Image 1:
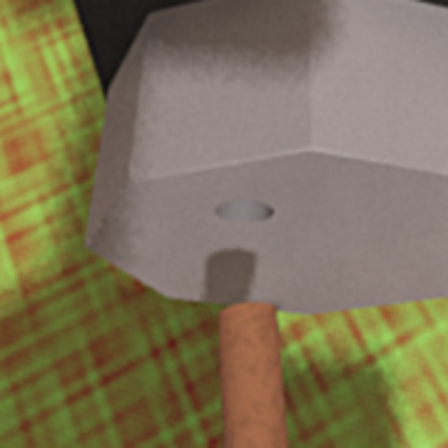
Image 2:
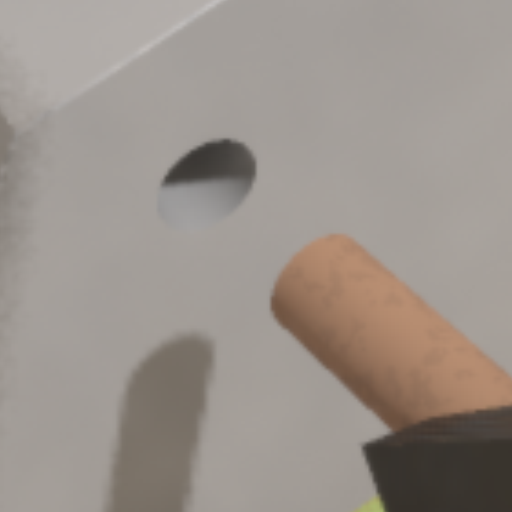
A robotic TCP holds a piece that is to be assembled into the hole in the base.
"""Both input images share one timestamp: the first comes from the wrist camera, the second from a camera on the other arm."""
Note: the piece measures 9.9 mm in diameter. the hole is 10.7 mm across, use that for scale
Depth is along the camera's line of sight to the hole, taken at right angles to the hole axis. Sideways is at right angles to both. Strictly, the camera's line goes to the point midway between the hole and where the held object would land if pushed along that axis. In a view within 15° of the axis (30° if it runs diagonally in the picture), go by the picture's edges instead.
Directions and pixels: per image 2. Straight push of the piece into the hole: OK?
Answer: Not yet. Swing the piece's rear end 6 degrees to the left, pivoting on its leading end. Shift the piece 0.0021 m to the left and 0.0009 m away from the viewer. Then slide it straight in.
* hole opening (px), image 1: [244, 211]
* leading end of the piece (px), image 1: [247, 313]
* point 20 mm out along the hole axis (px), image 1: [239, 332]
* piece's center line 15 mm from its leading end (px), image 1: [253, 415]
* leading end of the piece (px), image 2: [316, 281]
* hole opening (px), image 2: [207, 186]
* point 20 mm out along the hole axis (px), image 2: [316, 319]
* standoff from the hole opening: 0.0175 m
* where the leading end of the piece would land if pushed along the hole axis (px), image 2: [219, 166]
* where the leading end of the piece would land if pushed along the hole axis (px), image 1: [251, 207]
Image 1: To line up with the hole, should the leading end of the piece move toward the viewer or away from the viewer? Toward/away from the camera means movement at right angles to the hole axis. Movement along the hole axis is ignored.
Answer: away
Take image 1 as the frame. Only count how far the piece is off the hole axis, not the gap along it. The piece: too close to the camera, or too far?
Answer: Too close
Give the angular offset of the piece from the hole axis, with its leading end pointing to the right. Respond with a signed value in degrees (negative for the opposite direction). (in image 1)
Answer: -6
